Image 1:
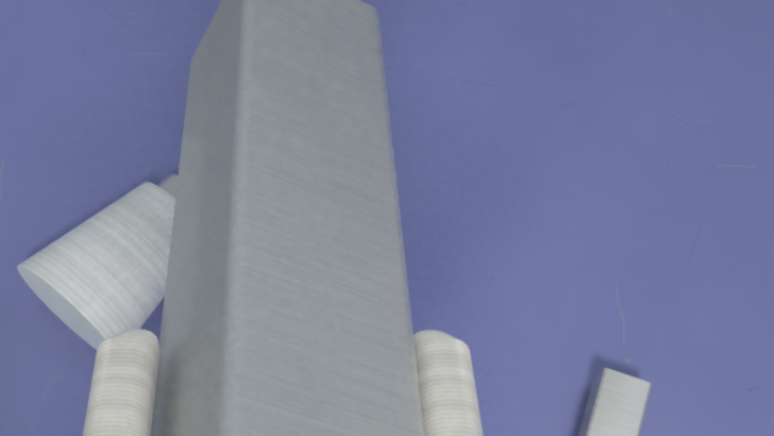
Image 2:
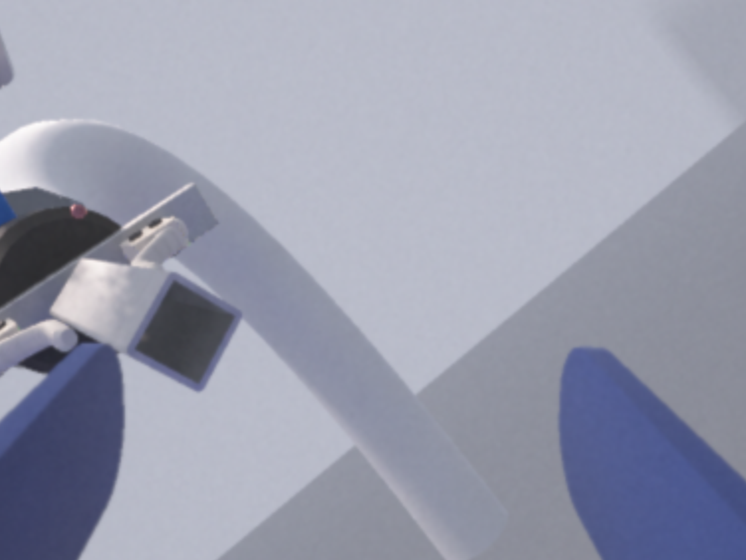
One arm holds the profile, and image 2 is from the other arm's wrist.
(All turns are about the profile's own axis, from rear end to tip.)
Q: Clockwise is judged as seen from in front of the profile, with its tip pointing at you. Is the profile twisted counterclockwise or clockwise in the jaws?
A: Counterclockwise

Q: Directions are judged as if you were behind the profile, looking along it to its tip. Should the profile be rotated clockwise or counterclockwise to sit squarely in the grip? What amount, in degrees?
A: Counterclockwise, 26°

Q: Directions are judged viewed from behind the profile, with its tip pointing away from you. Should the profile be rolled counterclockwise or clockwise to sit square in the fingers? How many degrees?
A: Counterclockwise, 26°

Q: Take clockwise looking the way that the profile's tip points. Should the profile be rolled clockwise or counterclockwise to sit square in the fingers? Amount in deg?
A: Counterclockwise, 26°
